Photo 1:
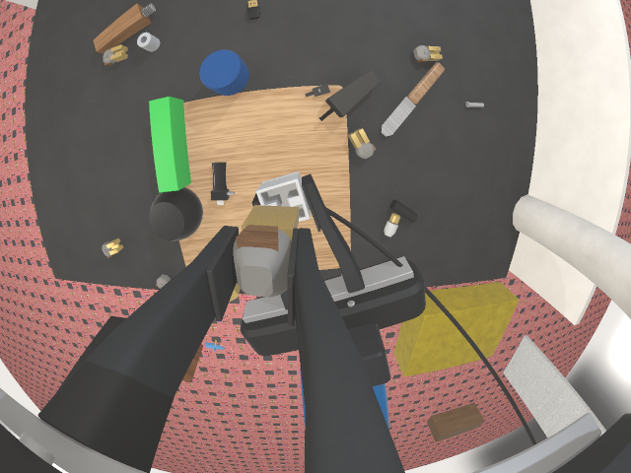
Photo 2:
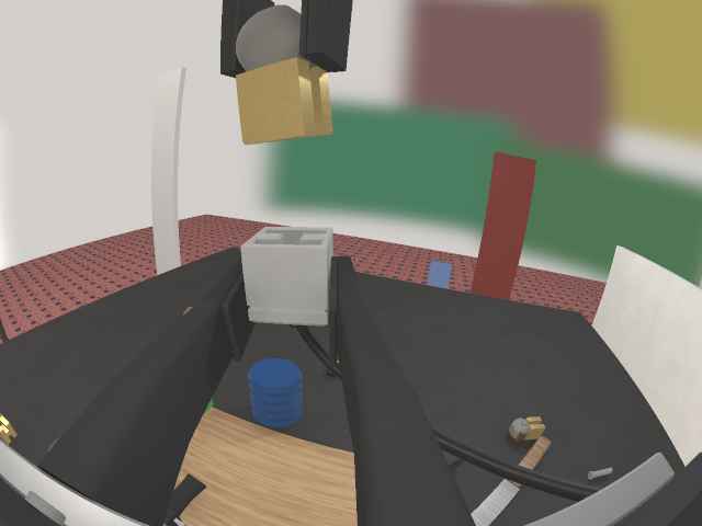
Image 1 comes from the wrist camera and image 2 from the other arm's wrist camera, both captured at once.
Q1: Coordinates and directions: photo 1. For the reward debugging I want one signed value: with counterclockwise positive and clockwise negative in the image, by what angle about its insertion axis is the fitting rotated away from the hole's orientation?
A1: -18°
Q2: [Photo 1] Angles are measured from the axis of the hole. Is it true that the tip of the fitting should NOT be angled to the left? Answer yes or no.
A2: no
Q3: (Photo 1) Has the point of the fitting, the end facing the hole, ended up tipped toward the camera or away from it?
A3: Toward the camera
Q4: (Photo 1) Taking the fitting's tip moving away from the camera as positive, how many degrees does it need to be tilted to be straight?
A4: 7°
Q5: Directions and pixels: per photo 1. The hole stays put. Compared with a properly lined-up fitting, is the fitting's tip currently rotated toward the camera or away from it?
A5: The tip is rotated 7° toward the camera.
